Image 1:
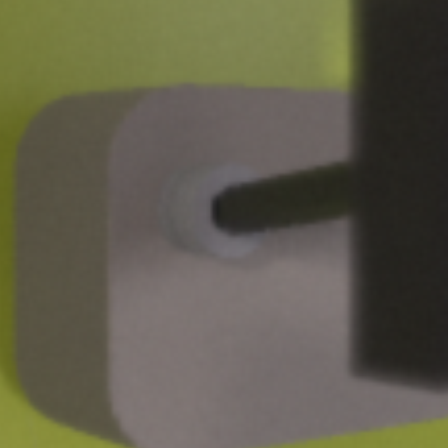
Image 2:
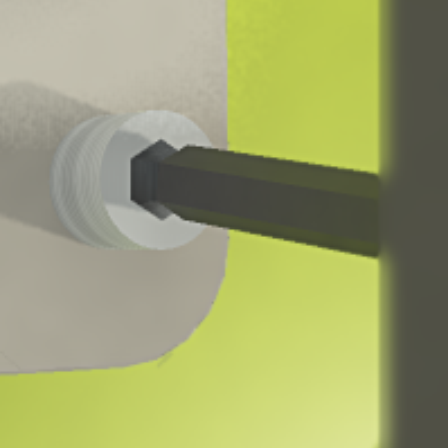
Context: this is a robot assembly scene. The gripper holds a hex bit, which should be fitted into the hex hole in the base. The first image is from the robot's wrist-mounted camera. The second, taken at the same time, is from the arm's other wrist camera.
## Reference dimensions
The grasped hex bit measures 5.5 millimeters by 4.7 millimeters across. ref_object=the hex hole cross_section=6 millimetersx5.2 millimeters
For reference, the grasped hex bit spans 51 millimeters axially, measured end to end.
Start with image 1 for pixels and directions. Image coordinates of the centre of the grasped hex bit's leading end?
(237, 210)

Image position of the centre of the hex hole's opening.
(233, 211)

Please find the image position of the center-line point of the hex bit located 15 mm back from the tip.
(316, 195)

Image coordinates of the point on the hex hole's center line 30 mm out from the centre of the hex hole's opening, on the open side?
(412, 220)

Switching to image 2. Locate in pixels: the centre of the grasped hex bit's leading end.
(182, 181)

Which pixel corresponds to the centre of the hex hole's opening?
(161, 179)

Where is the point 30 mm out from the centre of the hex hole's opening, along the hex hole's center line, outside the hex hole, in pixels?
(419, 165)

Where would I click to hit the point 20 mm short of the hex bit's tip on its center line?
(355, 212)

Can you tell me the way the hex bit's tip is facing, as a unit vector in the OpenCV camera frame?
[-0.66, -0.12, 0.74]

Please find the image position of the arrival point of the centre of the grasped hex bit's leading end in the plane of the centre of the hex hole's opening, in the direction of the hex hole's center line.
(169, 182)

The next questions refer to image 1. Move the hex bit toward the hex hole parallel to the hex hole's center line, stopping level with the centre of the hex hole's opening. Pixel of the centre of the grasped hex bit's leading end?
(228, 209)

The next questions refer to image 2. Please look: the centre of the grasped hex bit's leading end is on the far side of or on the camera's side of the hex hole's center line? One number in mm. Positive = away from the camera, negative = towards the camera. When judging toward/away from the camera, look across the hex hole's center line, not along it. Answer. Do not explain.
0.6

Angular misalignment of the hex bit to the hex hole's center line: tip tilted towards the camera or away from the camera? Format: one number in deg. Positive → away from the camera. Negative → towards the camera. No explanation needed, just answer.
-1

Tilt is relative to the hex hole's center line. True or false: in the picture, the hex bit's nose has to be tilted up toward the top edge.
False

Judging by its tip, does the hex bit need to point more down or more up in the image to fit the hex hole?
down
